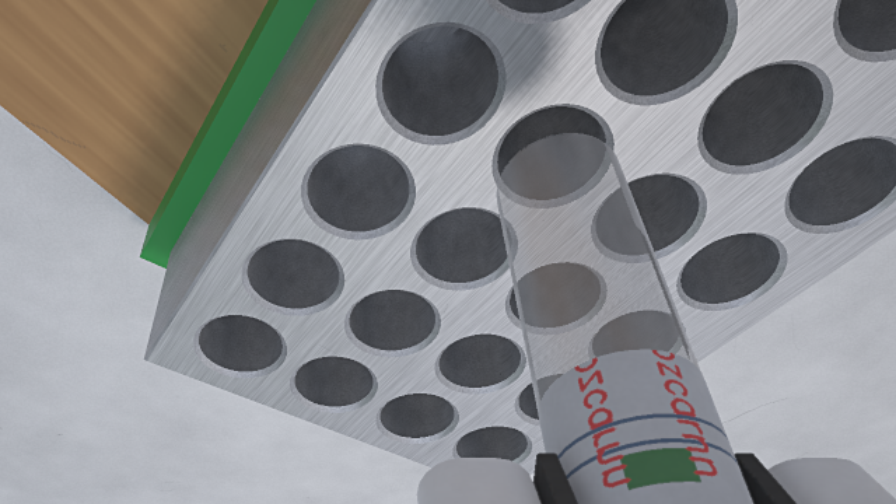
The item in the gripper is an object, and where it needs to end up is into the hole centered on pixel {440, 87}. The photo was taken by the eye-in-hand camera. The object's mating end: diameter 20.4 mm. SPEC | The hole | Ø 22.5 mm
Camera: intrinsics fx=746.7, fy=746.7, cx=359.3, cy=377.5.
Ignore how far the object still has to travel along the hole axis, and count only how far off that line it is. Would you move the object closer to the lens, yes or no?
Yes

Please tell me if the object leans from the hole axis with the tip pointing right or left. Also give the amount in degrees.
0°
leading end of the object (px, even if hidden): (556, 184)
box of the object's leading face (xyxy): [501, 135, 613, 227]
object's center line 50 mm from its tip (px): (625, 422)
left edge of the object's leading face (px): (502, 198)
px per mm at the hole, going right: 5.3
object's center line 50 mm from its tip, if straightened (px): (625, 422)
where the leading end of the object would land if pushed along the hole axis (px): (530, 91)
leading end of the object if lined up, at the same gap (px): (453, 180)
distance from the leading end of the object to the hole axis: 18 mm
